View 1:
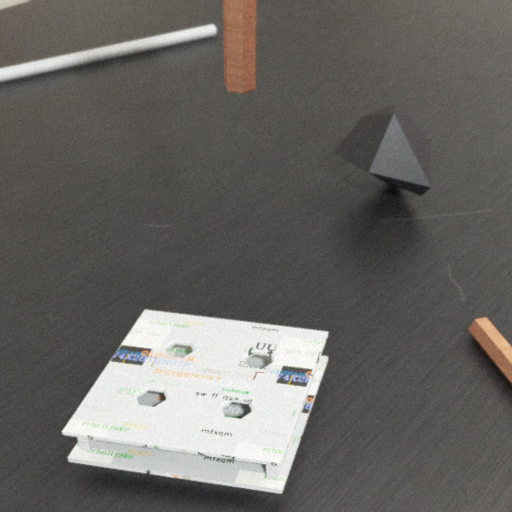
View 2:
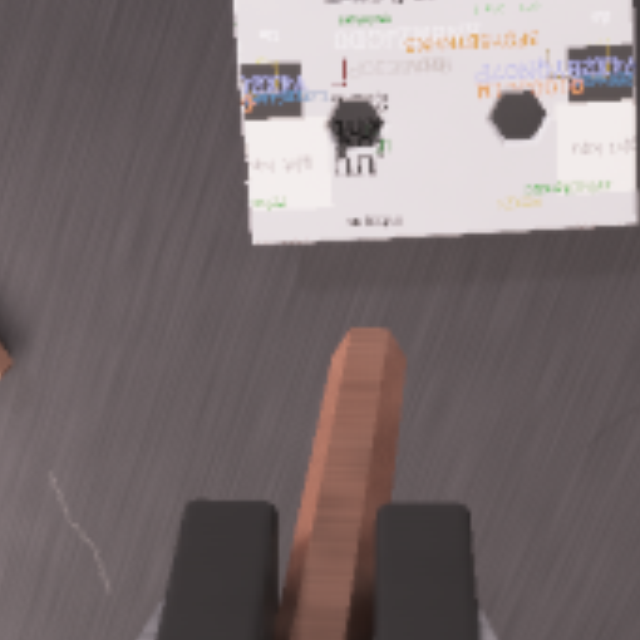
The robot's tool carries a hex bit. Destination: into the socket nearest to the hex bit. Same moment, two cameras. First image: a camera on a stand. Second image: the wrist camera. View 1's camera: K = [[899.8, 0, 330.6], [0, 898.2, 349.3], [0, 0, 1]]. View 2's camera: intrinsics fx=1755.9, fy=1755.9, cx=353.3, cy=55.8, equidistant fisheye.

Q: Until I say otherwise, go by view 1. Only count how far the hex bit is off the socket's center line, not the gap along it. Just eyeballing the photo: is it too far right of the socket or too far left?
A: It's too far left.
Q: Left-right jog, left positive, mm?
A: -1.4 mm
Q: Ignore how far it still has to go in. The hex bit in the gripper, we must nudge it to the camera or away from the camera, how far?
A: To the camera, 4.7 mm.
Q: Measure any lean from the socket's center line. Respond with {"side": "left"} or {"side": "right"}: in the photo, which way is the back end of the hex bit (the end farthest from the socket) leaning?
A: {"side": "right"}
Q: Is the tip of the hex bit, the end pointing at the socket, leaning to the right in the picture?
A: No
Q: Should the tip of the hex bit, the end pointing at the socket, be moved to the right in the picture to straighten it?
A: Yes
